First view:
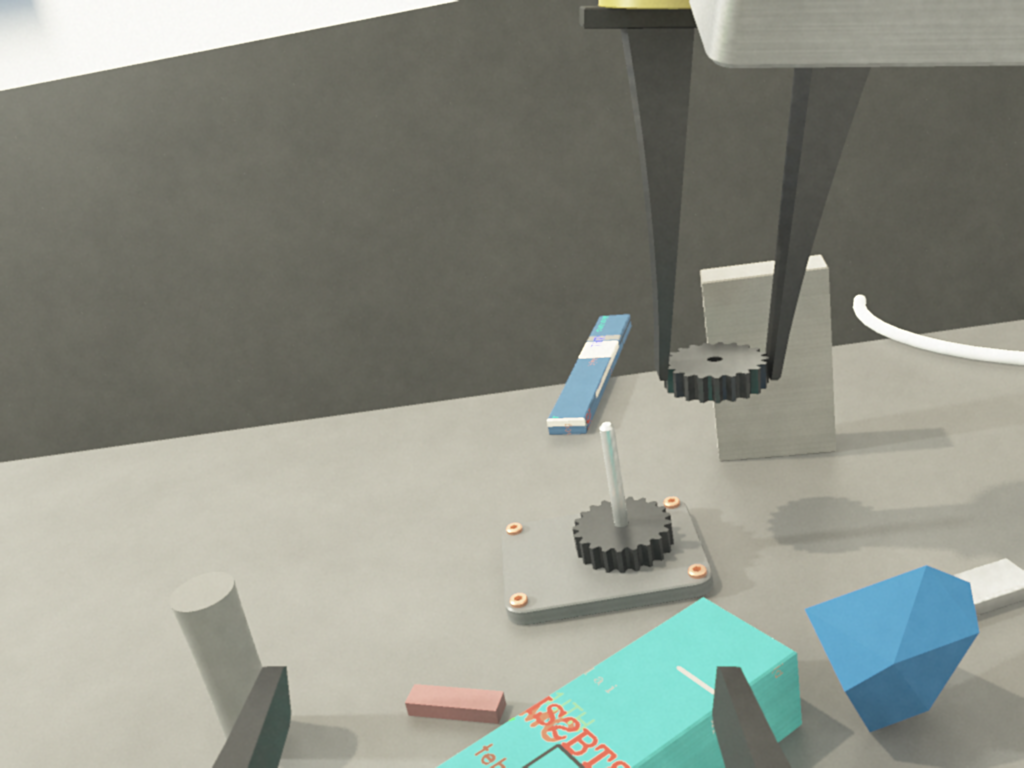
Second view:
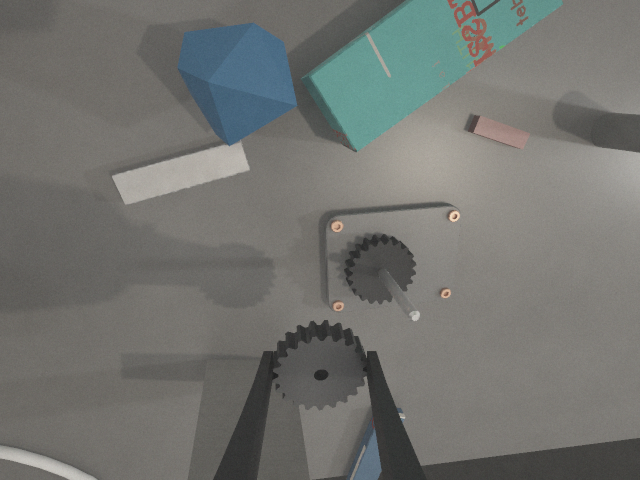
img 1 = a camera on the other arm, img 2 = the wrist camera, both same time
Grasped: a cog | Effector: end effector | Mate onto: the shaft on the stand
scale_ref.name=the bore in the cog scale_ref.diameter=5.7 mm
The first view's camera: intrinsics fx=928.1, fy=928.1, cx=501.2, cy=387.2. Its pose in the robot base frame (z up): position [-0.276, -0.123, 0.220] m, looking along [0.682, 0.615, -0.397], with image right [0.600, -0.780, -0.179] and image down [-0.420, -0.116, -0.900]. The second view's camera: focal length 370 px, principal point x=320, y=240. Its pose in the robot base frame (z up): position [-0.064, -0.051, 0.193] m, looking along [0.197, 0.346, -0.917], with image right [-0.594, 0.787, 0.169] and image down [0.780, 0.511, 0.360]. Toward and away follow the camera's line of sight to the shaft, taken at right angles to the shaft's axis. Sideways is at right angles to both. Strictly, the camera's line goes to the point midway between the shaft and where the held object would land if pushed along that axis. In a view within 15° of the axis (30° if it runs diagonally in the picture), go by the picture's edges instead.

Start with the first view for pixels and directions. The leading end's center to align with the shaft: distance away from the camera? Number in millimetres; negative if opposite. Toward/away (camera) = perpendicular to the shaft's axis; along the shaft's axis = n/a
-16.2
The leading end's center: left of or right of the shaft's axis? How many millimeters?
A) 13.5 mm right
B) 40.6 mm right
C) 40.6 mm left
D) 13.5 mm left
B
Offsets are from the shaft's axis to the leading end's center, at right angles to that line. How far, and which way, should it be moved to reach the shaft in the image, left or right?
40.6 mm left
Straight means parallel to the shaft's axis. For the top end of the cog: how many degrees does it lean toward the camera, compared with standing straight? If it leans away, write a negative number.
-3°
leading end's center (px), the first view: x=715, y=383
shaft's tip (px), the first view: x=606, y=424
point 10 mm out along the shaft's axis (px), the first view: x=602, y=399
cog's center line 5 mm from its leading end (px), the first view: x=715, y=370
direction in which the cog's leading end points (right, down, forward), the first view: [0.12, 0.93, 0.36]
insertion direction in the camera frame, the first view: [0.18, 0.90, 0.40]
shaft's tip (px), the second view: x=415, y=317
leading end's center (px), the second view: x=318, y=357
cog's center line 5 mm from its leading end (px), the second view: x=319, y=366
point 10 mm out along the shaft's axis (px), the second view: x=425, y=331
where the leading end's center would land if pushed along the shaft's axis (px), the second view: x=317, y=352
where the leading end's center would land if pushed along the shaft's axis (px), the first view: x=716, y=391
